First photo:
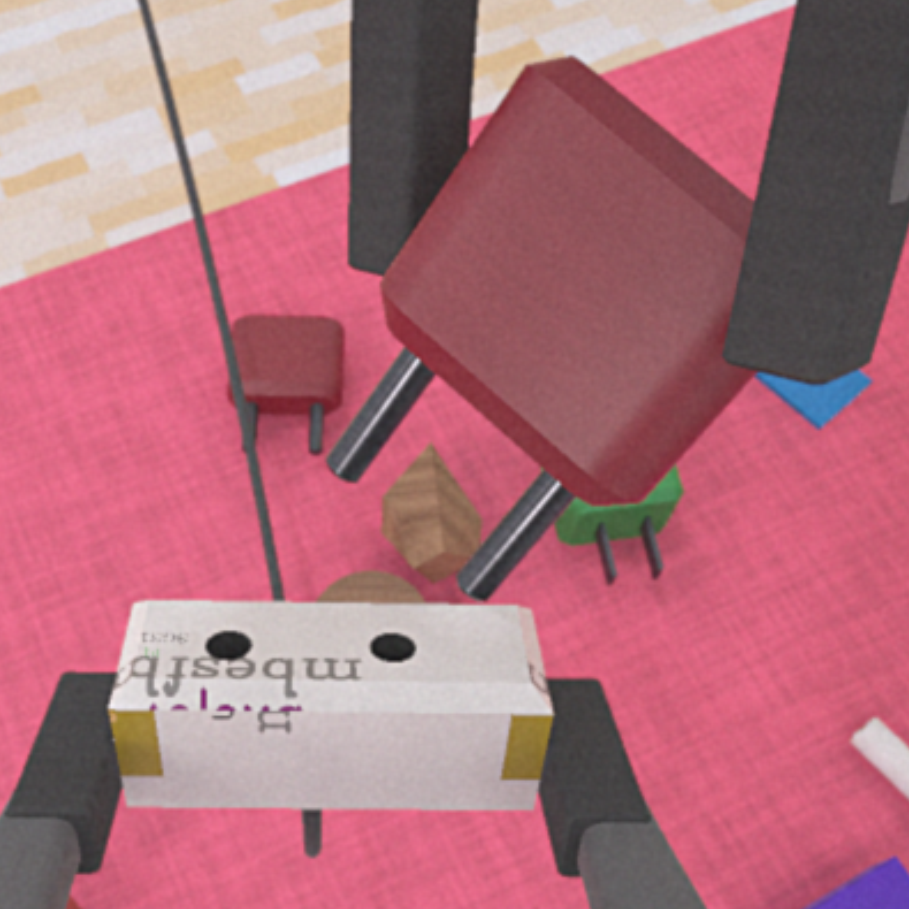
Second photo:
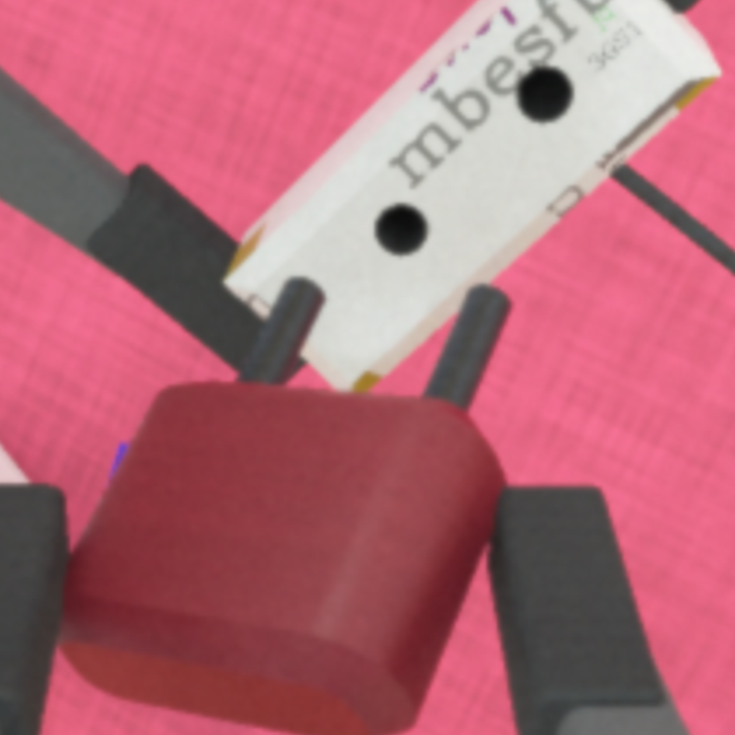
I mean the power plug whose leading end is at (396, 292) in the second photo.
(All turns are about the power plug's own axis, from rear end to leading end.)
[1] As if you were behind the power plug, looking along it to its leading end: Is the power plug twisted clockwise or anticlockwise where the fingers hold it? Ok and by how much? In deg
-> 23° anticlockwise
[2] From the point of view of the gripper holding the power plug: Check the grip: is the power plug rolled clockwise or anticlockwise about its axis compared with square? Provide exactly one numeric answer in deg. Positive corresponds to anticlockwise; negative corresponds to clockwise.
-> 23
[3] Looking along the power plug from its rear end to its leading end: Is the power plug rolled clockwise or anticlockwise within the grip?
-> anticlockwise
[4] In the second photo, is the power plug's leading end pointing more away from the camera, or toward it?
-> away
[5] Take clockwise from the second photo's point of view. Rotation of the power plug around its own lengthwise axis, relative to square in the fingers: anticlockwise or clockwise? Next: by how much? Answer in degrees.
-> 23° anticlockwise
